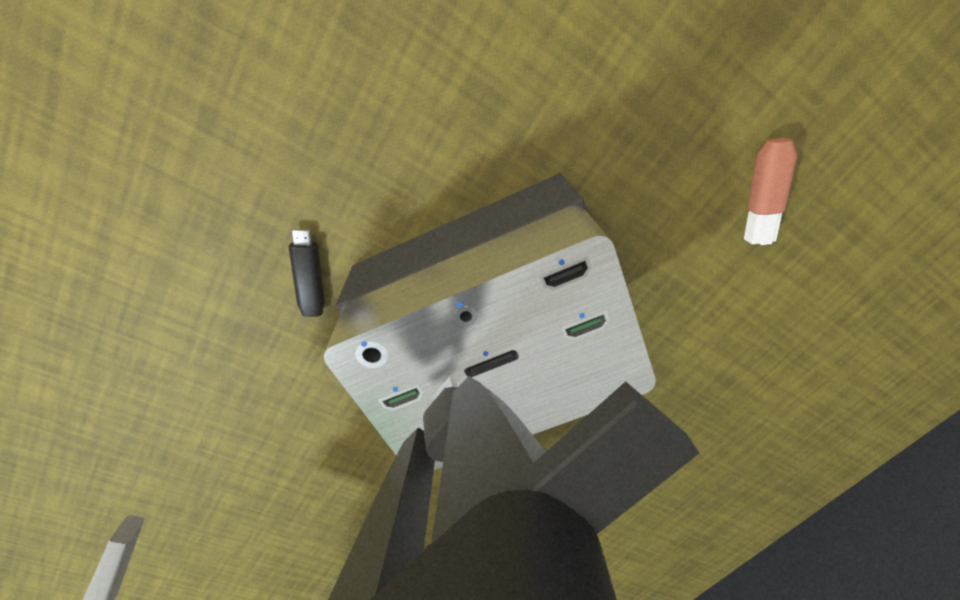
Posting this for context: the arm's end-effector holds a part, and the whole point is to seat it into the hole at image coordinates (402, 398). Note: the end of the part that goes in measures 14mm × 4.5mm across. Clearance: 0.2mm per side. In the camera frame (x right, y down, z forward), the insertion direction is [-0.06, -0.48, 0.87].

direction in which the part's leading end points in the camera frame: [-0.16, -0.31, 0.94]
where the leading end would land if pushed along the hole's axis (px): (442,383)
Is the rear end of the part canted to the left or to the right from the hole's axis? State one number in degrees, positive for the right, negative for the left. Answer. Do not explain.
5
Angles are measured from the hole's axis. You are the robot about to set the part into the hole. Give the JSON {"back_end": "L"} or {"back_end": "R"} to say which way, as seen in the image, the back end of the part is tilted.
{"back_end": "R"}
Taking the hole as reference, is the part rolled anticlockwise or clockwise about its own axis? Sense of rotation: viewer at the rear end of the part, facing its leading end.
anticlockwise
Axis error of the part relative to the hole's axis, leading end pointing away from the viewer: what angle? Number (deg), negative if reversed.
11
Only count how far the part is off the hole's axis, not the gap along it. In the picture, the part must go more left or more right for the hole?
More left
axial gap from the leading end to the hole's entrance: 5.9 mm
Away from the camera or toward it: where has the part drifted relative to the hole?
Toward it
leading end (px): (442,393)
